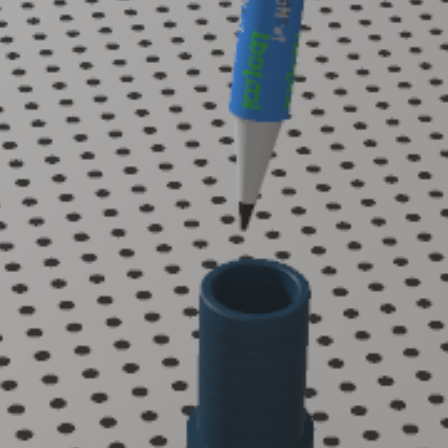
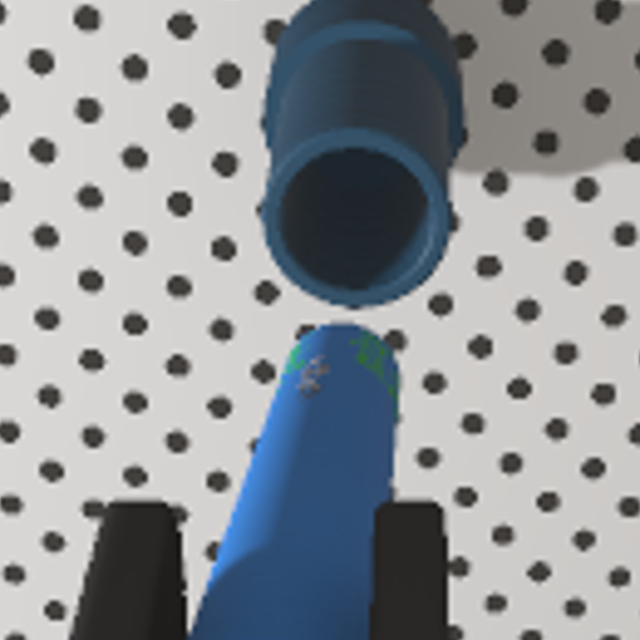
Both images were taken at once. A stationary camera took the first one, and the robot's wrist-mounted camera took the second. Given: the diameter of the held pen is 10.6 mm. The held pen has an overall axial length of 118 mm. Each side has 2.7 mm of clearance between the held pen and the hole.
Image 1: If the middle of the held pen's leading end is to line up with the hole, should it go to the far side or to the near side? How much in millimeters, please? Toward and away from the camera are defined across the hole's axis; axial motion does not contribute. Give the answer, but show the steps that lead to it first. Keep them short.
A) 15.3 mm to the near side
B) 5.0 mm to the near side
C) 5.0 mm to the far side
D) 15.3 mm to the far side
Image 1: leading end at x=243, y=229, hole at x=255, y=287
Image 2: leading end at x=352, y=333, hole at x=356, y=221
Let g be the gap along the axis, d the offset away from image 1's camera, and s the offset to the right in image 1
s ≈ -2.5 mm
In image 1 it looks 10.3 mm out along the axis: 0.82 g + 0.57 d = 10.3
In image 2 it looks 11.1 mm out along the axis: 0.37 g - 0.81 d - 0.46 s = 11.1
Solving: g = 16.0 mm, d = -5.0 mm
=> C

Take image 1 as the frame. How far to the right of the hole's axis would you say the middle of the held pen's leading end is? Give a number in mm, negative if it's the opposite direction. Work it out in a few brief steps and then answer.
Leading end at x=243, y=229, hole at x=255, y=287
Gap along the axis ≈ 16.1 mm
Pushed straight in, it lands at x=241, y=303
Its miss has a component of 13.7 px left
Scale that way ≈ 5.49 px/mm
Offset = 13.7 / 5.49 = 2.5 mm
=> -2.5

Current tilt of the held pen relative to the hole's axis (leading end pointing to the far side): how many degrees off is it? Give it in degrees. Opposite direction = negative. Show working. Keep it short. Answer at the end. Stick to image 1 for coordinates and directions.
If it were straight, the held pen would be seen about 57° from end-on
It's seen about 69° from end-on
Its tail end leans 69 - 57 = 12° to the far side, so its leading end points to the near side
=> -12

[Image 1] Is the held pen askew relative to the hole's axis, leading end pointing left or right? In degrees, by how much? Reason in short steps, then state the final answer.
Leading end at x=243, y=229
30 mm back along its center line: x=264, y=70
If it were straight, that would be at x=248, y=84
The difference has a component of 15.6 px right
At about 5.8 px/mm, that's 15.6 / 5.8 = 2.7 mm
Its tail end leans asin(2.7 / 30) = 5° that way, so its leading end points left
=> Left, 5°
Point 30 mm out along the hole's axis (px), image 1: x=260, y=149
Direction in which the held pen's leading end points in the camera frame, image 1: [-0.16, 0.93, 0.33]
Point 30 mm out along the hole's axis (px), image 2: x=348, y=340
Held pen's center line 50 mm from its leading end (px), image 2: x=325, y=456
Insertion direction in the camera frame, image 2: [-0.01, -0.52, 0.85]
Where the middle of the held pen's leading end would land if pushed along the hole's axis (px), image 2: x=356, y=271
